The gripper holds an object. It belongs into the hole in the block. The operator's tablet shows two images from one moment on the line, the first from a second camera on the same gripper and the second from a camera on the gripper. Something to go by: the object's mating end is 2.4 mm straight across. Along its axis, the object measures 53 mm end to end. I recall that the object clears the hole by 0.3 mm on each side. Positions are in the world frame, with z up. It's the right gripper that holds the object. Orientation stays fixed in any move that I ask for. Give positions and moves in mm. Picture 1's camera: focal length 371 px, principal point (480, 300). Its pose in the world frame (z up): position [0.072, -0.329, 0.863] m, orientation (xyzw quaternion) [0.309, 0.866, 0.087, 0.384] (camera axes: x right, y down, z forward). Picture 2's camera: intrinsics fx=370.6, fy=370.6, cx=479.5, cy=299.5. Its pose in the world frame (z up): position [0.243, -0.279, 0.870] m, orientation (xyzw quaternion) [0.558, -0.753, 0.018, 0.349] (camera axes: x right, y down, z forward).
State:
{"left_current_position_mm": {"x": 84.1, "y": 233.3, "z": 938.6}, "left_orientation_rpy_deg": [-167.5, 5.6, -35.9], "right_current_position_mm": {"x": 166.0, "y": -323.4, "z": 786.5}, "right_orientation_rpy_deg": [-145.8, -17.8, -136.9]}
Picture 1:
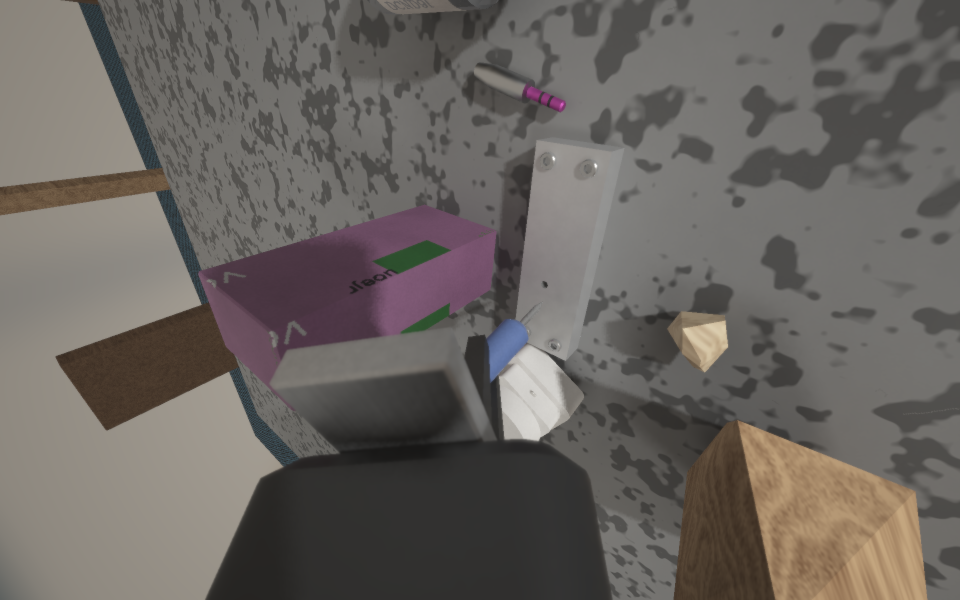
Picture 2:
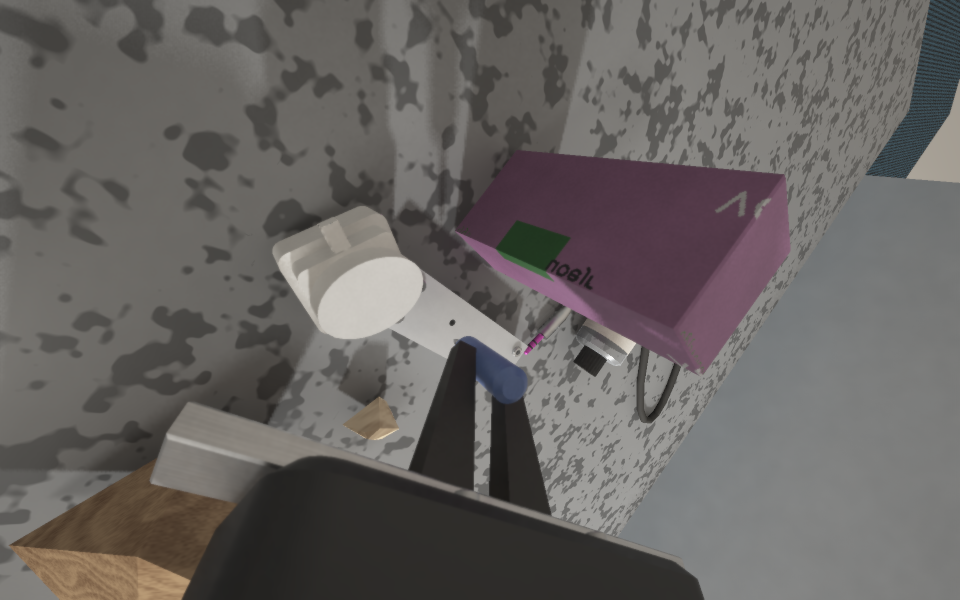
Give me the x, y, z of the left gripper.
{"x": 84.1, "y": 233.3, "z": 938.6}
